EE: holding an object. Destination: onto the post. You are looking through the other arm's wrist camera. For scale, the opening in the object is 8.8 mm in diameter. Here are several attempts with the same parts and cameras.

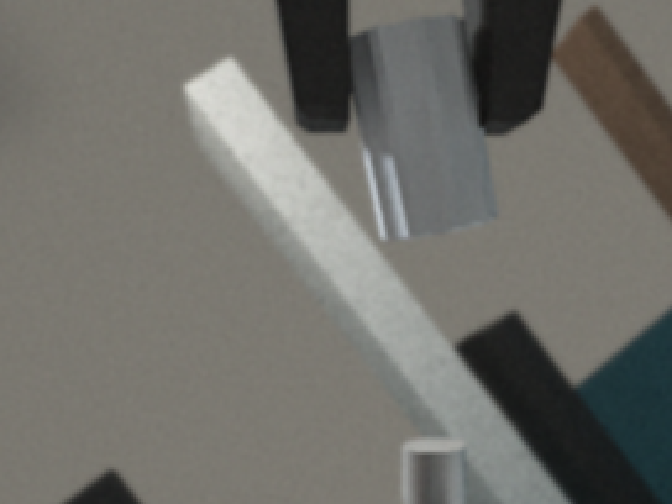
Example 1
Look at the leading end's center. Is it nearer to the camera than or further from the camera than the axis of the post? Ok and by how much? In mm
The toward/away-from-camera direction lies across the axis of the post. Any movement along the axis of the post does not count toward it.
5.0 mm nearer

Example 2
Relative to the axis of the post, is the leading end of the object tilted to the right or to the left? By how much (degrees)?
10 degrees right
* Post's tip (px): (434, 445)

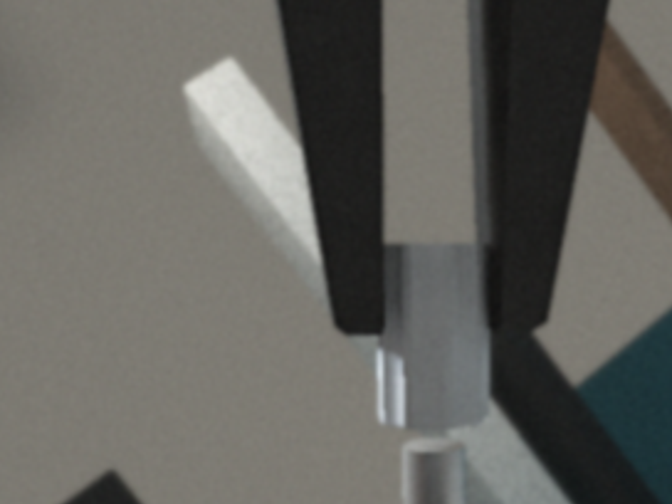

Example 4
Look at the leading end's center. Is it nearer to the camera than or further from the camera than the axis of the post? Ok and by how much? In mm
0.0 mm

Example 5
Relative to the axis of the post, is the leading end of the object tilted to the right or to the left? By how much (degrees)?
0 degrees
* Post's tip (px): (434, 445)

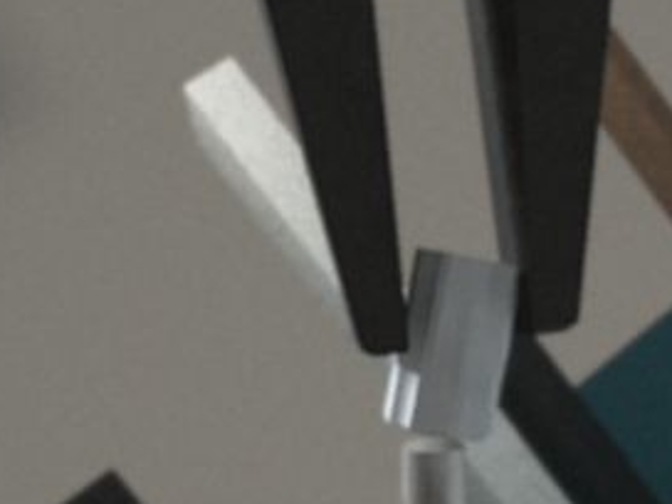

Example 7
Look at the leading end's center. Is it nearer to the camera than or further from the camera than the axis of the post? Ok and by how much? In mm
1.9 mm further

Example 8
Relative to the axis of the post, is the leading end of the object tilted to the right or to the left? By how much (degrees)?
12 degrees left
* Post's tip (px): (434, 445)

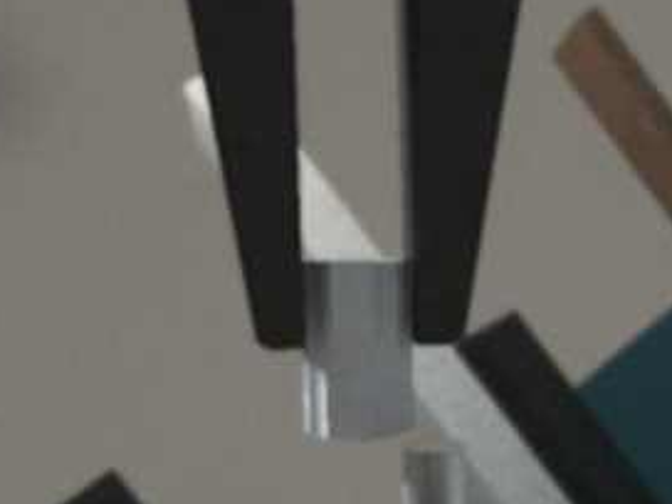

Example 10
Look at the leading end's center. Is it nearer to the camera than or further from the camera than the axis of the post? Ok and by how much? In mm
4.0 mm further

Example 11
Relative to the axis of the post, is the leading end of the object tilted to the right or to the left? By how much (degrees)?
0 degrees
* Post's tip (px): (434, 445)

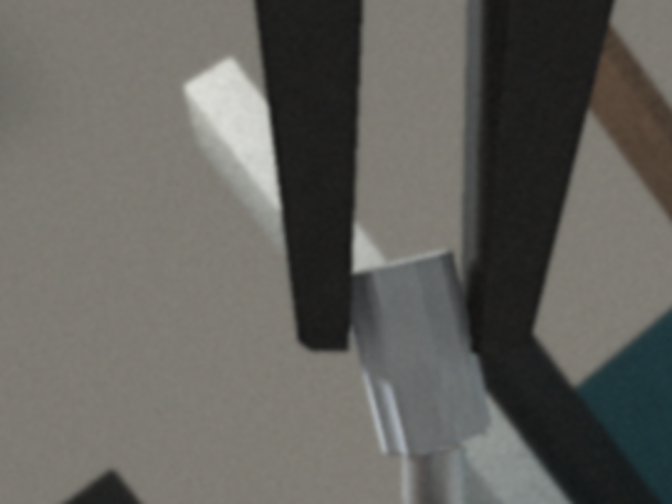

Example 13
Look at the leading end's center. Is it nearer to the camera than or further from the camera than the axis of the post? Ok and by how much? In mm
2.7 mm nearer

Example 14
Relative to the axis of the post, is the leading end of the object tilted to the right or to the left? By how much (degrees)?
13 degrees right
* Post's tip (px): (434, 445)

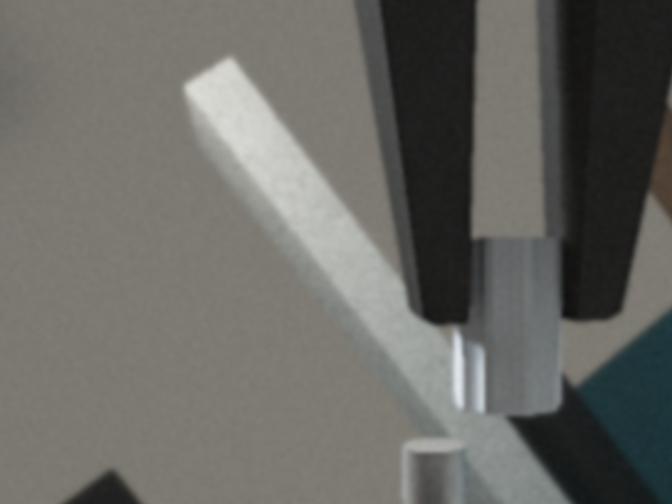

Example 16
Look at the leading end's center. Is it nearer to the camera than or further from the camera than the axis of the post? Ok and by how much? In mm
5.7 mm further

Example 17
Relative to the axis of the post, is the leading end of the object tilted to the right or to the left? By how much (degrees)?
0 degrees
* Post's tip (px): (434, 445)

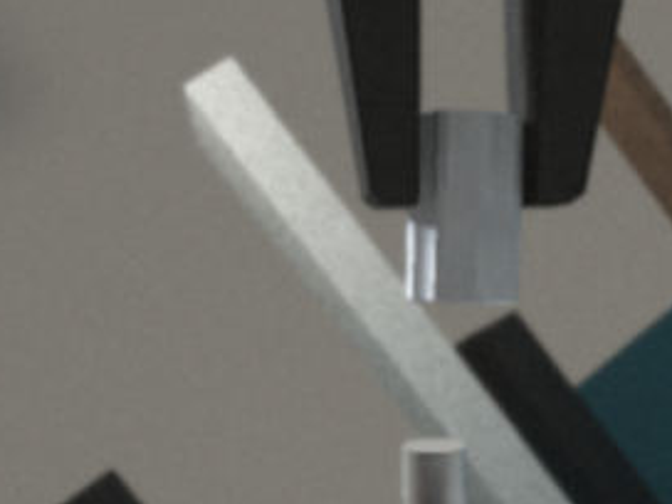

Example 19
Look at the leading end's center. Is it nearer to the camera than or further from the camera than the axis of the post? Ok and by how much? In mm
0.9 mm further

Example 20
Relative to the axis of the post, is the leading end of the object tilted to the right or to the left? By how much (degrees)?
2 degrees left
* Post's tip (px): (434, 445)

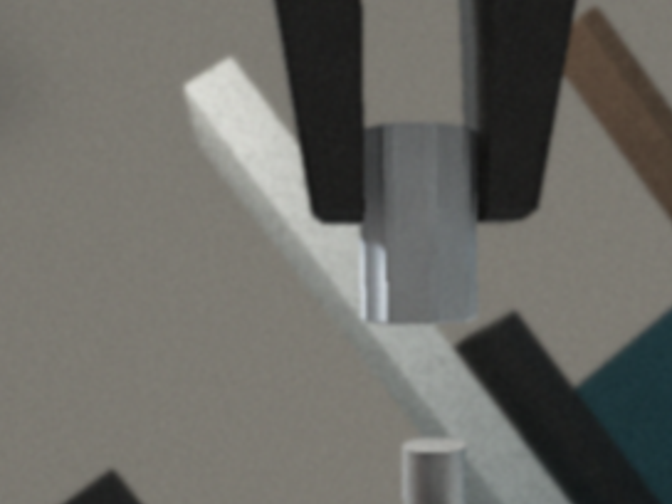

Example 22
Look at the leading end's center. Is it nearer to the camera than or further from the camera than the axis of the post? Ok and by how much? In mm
3.8 mm nearer

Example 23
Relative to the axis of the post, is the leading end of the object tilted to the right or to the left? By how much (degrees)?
0 degrees
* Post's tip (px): (434, 445)
